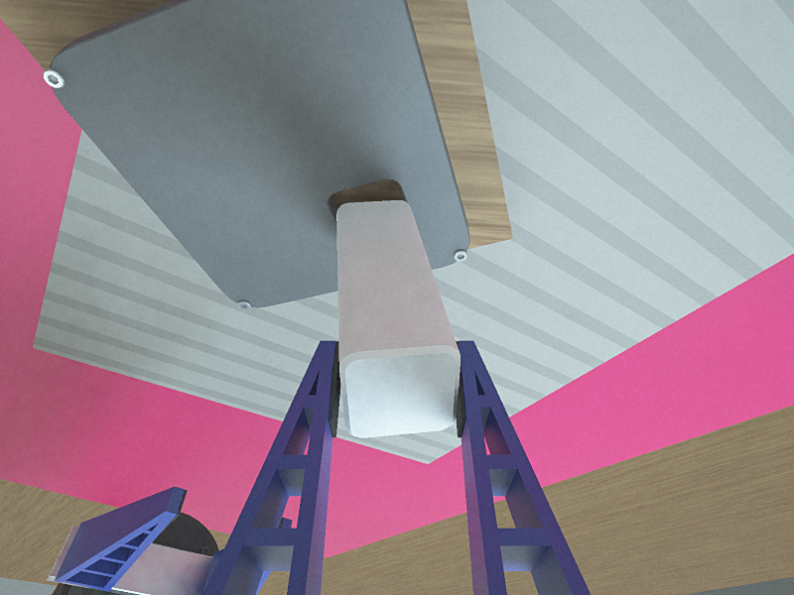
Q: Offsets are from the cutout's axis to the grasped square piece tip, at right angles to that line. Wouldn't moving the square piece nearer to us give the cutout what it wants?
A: Yes
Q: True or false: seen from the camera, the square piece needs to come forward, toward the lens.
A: True
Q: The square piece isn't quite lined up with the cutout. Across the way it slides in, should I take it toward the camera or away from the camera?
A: toward
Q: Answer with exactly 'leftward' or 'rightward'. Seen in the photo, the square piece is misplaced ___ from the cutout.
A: rightward
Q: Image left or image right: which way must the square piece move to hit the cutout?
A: Image left
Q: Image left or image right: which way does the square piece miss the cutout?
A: Image right
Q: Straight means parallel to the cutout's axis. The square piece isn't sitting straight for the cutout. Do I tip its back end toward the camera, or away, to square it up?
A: Away
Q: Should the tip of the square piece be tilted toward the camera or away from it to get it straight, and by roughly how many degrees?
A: Toward the camera, 15°
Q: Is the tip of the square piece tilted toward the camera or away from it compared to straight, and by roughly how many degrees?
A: Away from the camera, 15°
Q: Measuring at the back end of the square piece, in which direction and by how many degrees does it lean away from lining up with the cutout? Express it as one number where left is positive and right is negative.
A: -5°
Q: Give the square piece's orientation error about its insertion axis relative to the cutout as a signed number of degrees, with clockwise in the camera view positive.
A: 18°
